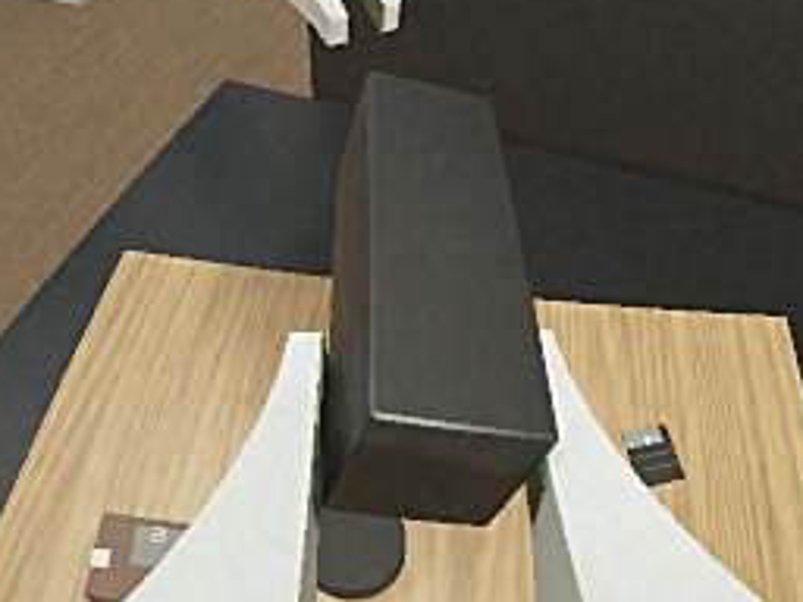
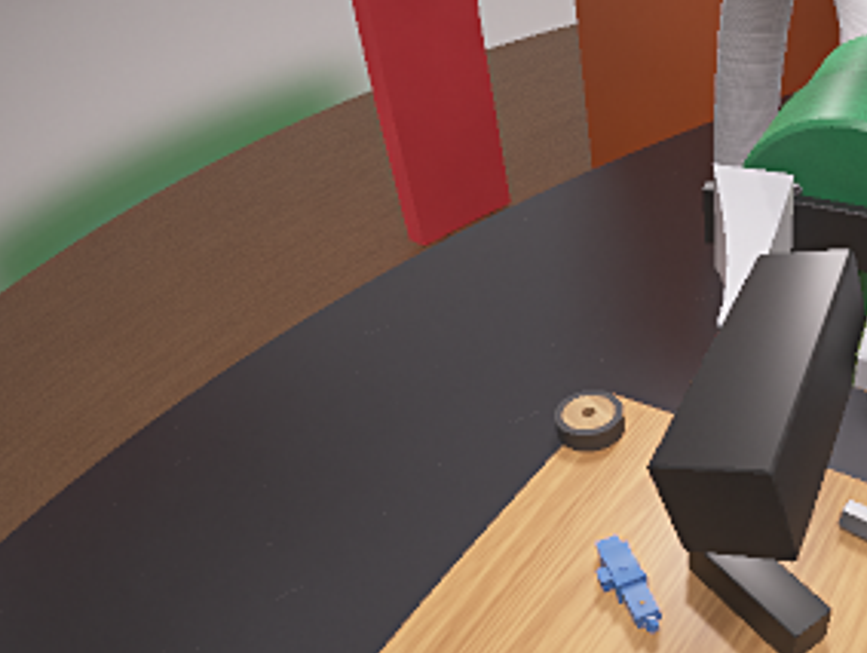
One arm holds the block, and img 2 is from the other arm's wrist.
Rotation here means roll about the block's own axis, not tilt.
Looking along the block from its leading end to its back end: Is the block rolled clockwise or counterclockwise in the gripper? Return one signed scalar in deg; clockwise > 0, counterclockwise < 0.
-15

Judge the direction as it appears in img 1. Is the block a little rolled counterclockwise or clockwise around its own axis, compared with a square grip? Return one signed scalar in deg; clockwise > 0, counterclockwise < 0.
15

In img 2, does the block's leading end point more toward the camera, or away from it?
toward
